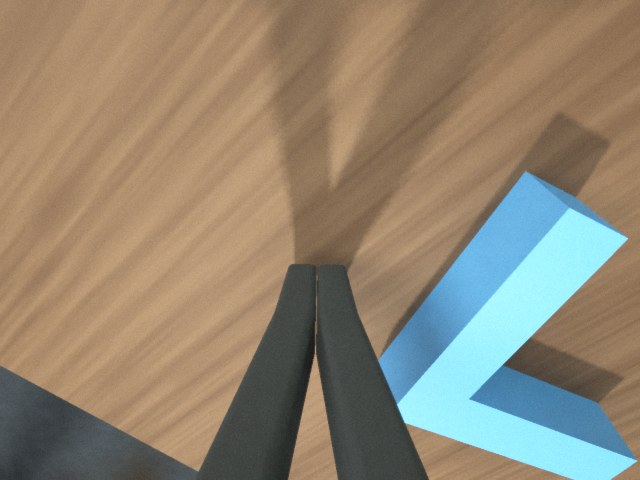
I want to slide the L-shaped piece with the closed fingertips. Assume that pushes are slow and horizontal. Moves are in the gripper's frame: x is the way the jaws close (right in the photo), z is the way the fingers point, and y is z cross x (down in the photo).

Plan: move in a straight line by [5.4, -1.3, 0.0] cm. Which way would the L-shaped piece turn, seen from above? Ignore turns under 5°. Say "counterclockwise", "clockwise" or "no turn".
clockwise

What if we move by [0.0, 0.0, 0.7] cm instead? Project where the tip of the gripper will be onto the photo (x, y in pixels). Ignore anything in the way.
[317, 274]
